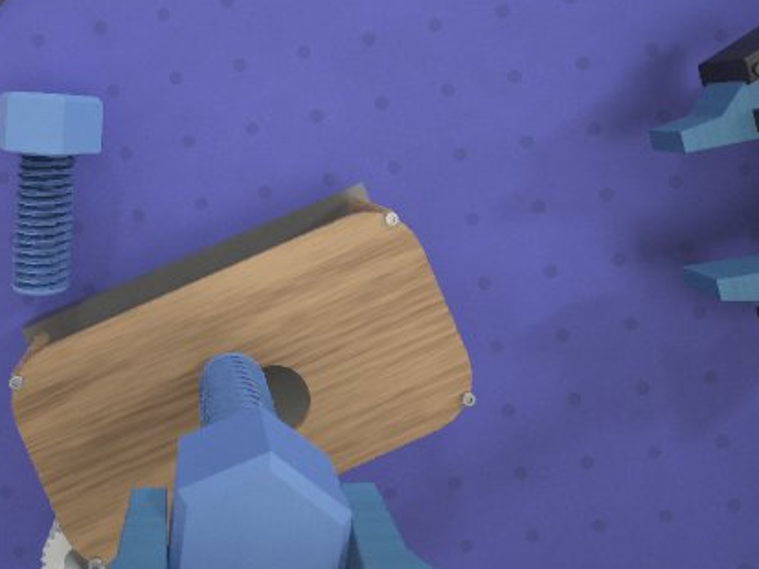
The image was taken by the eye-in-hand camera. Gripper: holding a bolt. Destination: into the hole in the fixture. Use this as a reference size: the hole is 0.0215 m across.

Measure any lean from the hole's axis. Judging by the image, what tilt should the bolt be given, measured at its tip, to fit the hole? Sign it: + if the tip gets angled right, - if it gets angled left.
-2°
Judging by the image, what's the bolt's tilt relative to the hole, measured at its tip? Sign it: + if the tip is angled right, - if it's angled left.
2°
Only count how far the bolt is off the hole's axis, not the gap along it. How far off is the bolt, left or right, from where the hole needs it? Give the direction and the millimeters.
10 mm left
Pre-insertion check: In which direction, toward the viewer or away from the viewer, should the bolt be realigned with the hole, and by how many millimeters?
Away from the viewer, 10 mm
